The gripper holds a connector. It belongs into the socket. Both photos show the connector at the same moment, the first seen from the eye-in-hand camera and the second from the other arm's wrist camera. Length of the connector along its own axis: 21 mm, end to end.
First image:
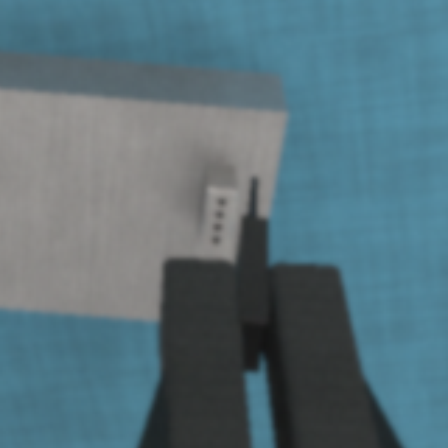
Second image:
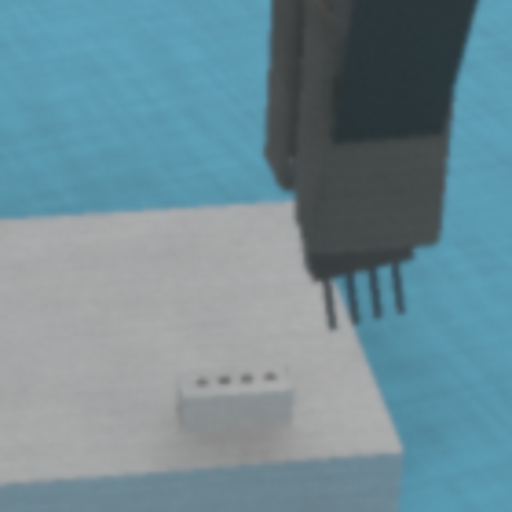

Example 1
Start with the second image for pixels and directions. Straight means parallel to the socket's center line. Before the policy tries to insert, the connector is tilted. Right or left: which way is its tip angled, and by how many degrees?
Right, 10 degrees
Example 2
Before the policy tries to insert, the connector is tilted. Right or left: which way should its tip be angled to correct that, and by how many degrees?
Left, 10 degrees
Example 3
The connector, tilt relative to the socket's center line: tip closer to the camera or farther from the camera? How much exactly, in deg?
Closer, 3°
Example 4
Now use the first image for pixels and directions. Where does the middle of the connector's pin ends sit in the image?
(252, 196)
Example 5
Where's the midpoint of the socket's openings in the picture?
(218, 221)
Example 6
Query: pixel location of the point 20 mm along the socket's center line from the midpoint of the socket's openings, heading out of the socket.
(229, 342)
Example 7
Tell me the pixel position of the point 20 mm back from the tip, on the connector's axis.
(248, 342)
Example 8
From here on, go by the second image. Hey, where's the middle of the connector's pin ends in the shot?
(367, 319)
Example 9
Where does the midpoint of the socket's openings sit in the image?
(235, 378)
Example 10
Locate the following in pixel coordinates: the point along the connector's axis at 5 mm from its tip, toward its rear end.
(361, 279)
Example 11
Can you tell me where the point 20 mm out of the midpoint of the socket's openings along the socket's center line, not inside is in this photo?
(242, 222)
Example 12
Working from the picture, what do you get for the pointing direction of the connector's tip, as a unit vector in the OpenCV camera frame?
[0.16, 0.87, 0.47]
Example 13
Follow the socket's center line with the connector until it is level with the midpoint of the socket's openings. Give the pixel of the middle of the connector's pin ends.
(362, 382)
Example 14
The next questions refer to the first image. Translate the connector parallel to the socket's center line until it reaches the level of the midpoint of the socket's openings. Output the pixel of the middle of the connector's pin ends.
(246, 153)
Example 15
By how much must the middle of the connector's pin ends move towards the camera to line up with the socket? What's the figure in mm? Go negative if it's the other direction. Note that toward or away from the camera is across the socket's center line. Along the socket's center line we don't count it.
-13
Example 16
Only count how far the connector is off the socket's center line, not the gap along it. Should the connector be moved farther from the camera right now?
Yes
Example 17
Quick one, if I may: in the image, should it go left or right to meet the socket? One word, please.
left
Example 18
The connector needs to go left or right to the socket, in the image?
Left
